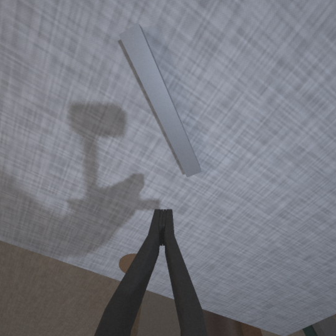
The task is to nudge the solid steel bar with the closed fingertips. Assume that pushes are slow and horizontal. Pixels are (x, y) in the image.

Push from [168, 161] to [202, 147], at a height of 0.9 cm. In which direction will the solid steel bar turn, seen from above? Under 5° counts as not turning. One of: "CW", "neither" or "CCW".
CCW
